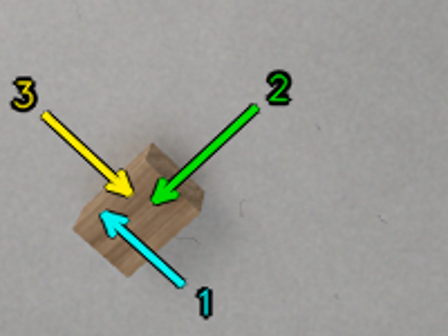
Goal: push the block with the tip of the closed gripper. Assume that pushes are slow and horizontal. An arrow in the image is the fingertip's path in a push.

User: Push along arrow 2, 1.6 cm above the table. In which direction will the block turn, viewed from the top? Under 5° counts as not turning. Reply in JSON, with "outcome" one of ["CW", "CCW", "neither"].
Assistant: {"outcome": "neither"}
